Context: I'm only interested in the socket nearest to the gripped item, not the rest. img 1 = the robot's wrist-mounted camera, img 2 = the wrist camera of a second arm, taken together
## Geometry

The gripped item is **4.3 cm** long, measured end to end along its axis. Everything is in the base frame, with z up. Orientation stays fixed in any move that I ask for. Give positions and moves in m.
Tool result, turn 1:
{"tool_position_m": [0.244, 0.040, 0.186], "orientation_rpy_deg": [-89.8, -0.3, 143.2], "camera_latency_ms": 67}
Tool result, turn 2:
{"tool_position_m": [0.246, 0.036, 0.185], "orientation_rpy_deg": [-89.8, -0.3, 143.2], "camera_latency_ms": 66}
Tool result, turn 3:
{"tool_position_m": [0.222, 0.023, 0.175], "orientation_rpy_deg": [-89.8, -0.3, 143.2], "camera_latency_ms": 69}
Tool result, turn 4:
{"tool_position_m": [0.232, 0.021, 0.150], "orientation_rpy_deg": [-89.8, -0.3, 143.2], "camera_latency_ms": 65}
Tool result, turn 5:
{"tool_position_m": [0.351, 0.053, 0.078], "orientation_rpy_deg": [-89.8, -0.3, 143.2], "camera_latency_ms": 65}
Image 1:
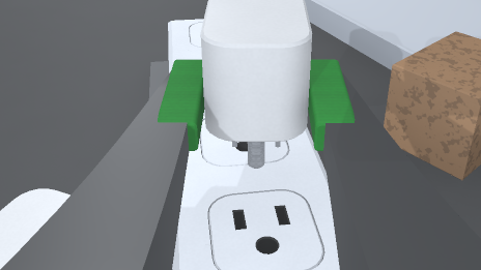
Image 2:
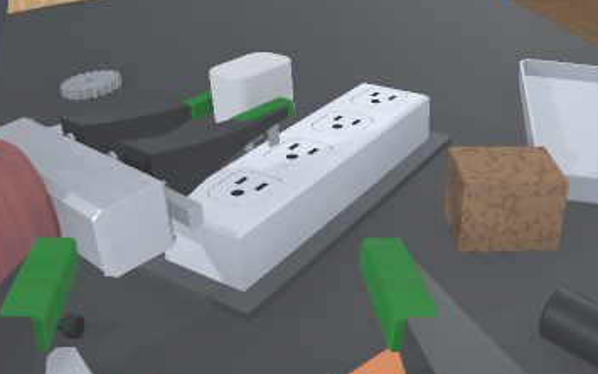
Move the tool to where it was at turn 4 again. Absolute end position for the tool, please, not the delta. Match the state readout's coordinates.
[0.232, 0.021, 0.150]
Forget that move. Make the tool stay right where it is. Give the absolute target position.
[0.351, 0.053, 0.078]
